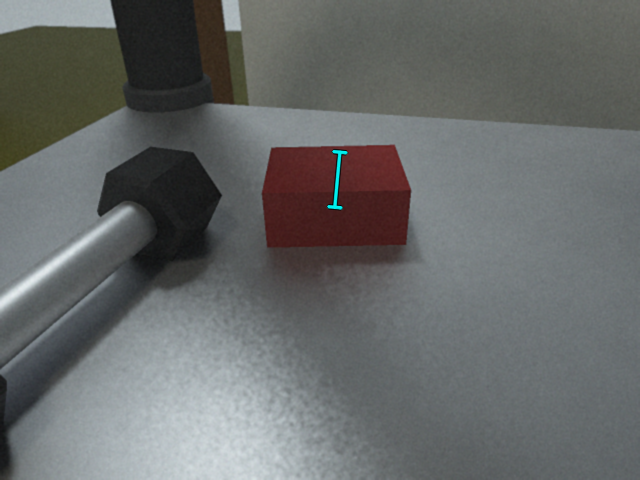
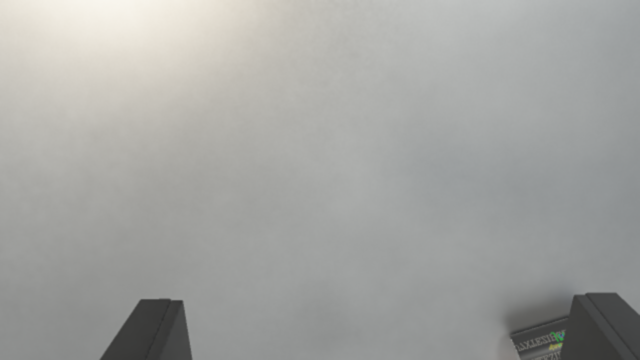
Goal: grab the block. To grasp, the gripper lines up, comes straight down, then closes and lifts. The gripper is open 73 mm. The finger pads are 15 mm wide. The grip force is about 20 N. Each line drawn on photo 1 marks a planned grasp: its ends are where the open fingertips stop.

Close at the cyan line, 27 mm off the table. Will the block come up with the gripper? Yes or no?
Yes
